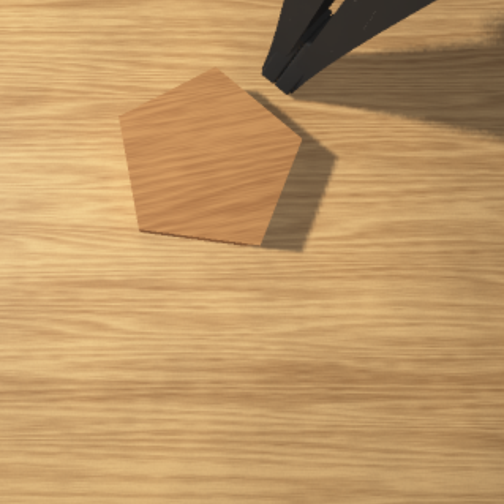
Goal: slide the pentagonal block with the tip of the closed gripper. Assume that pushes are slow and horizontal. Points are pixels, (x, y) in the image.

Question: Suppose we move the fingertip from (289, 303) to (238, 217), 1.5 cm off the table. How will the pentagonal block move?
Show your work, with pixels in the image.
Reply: In the image, it goes mostly up.
The center of mass is at (203, 162).
The push's line passes through the center of mass.
Pushing up, through the center of mass, slides it with almost no turn.
Answer: It slides along with almost no turn.
